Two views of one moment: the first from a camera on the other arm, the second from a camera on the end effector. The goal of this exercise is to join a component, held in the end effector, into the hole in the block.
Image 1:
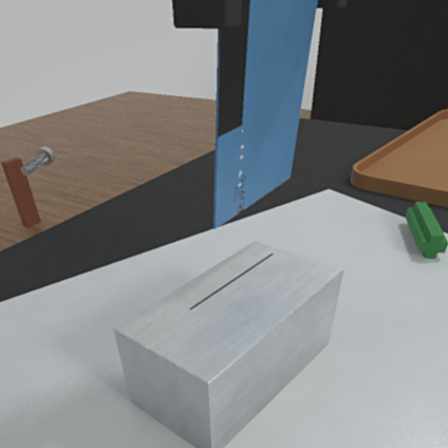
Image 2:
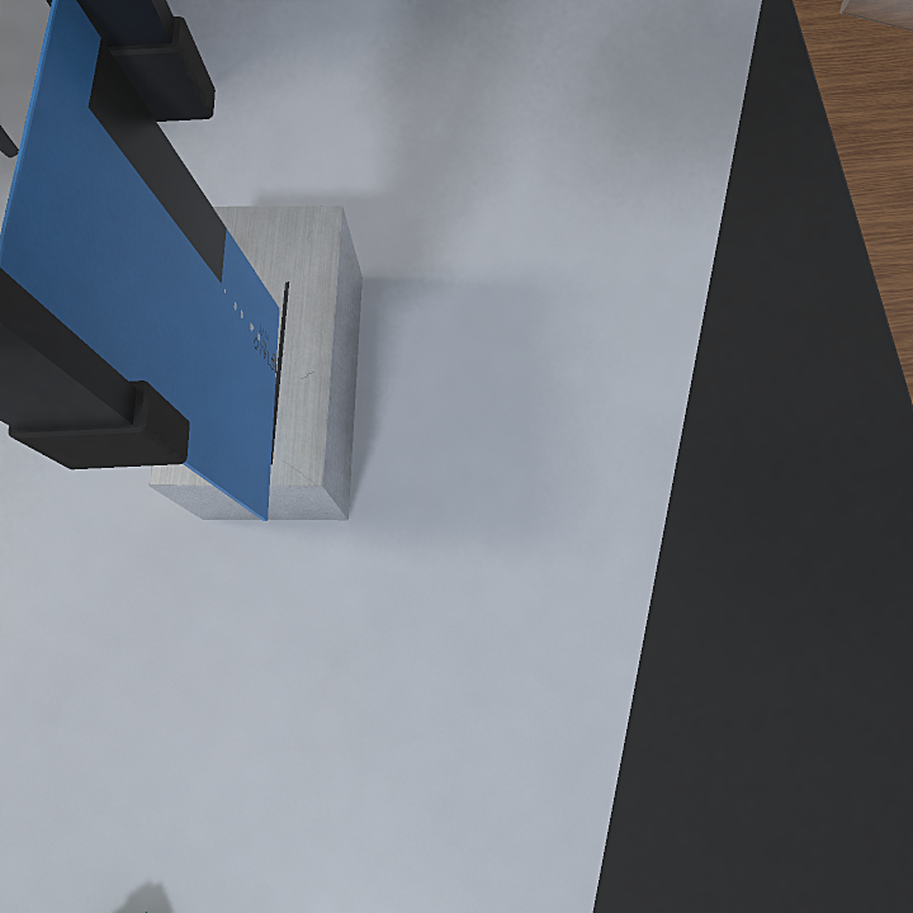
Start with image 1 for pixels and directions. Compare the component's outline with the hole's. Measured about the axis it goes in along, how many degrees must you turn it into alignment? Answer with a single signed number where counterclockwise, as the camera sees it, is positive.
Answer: -3 degrees
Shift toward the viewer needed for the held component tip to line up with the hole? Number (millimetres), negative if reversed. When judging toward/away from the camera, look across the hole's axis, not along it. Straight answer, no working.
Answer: 20.4
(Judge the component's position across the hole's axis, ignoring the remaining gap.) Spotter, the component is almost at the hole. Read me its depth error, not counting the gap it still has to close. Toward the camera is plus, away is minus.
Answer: -20.4 mm
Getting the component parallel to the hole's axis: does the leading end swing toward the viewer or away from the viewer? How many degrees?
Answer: Toward, 5°
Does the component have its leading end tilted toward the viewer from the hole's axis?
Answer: No
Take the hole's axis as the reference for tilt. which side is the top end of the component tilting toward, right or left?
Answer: right
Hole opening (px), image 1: (234, 279)
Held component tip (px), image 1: (254, 201)
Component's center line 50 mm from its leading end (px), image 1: (269, 48)
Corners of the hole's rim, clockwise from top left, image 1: (190, 307), (270, 254), (272, 255), (193, 308)
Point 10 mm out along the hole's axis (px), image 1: (235, 256)
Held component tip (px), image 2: (272, 409)
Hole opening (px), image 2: (279, 369)
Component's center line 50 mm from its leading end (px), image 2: (166, 290)
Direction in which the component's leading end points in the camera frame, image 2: [0.12, 0.35, 0.93]
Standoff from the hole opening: 23.5 mm
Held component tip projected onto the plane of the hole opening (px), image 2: (296, 441)
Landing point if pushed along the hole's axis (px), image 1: (252, 255)
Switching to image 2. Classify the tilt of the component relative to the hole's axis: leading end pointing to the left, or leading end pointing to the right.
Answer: Right
